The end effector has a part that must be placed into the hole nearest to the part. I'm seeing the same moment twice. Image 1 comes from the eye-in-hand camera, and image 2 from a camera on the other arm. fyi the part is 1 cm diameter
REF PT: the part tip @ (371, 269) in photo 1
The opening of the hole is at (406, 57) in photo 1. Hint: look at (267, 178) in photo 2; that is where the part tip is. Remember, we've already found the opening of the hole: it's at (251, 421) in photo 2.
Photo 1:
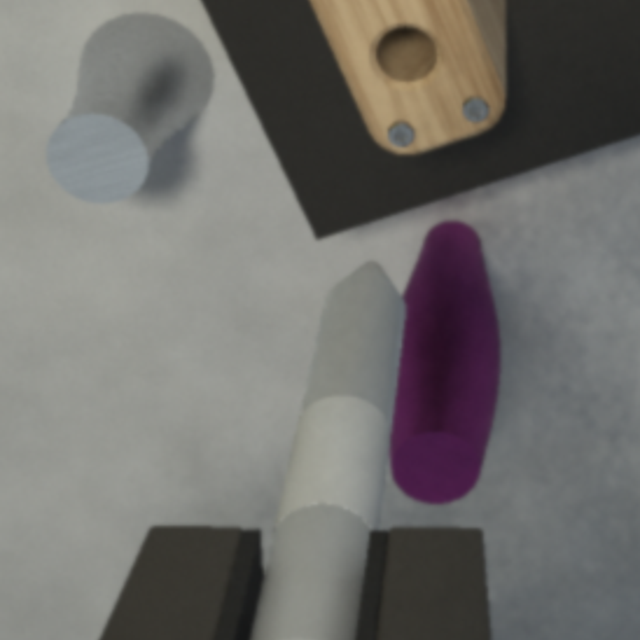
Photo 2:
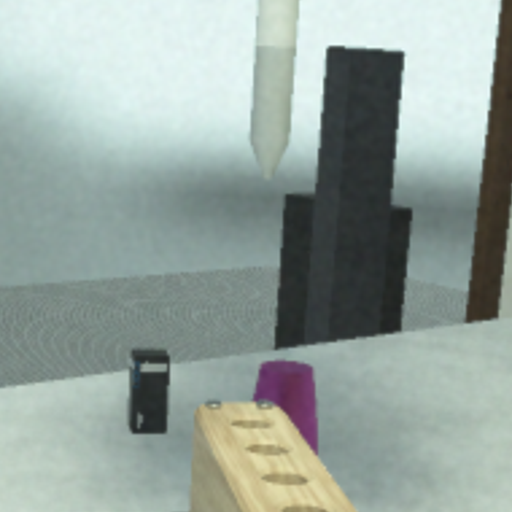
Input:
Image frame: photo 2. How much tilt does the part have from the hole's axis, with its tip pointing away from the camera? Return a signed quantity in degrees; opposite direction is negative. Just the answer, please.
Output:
0.0
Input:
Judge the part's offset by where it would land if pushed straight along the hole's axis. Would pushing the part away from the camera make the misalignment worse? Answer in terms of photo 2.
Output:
Yes
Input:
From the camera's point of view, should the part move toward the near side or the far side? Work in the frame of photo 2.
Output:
Toward the near side.
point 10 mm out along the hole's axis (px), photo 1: (401, 82)
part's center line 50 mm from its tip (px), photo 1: (320, 568)
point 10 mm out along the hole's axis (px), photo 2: (253, 384)
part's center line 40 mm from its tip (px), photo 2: (278, 9)
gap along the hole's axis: 62.8 mm
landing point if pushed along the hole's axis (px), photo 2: (251, 420)
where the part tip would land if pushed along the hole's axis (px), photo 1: (407, 63)
